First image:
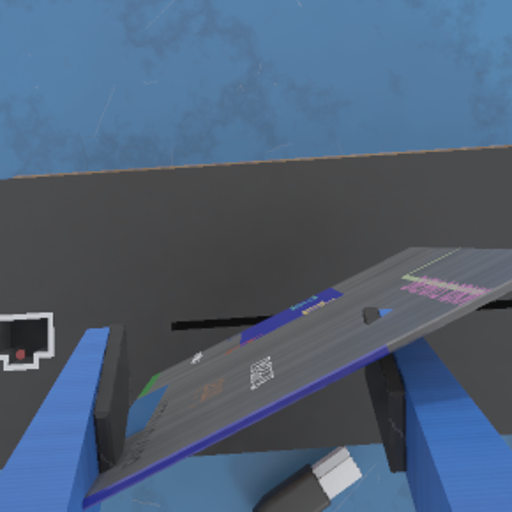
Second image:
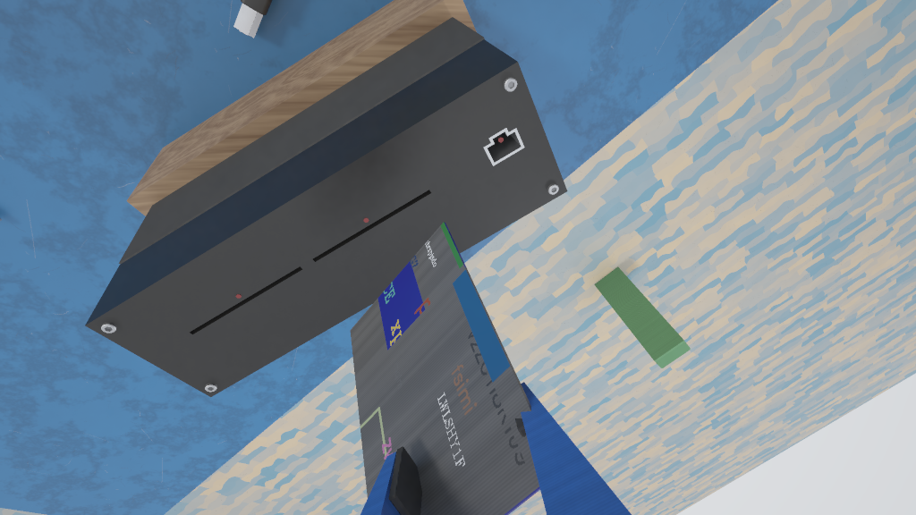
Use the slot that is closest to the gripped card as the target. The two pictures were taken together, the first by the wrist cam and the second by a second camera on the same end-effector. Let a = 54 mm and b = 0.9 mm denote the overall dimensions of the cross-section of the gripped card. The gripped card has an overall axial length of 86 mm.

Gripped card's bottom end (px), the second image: (395, 279)
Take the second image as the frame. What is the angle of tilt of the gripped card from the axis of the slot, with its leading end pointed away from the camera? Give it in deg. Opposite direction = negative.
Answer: 0
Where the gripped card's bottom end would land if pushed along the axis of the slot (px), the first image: (277, 301)
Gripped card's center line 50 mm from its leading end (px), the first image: (300, 341)
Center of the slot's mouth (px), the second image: (371, 226)
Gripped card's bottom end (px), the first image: (285, 312)
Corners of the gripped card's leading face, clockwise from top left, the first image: (159, 372), (404, 250), (406, 254), (161, 377)
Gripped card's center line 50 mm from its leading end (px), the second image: (424, 398)
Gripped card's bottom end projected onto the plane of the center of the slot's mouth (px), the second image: (383, 228)
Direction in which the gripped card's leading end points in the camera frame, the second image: [-0.27, -0.57, 0.78]
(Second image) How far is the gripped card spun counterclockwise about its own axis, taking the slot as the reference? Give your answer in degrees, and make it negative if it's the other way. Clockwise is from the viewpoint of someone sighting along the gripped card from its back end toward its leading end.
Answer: 22
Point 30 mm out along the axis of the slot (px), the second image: (380, 271)
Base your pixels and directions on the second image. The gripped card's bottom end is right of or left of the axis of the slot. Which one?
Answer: Right
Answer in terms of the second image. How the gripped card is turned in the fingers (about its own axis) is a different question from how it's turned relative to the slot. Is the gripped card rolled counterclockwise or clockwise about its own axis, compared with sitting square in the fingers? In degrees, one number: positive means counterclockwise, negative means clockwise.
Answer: 22
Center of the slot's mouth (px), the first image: (294, 318)
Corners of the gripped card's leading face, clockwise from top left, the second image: (440, 224), (443, 225), (354, 328), (352, 327)
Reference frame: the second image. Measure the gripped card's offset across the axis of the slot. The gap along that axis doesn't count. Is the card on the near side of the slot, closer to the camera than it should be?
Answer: No
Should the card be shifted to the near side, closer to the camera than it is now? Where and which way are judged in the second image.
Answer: Yes
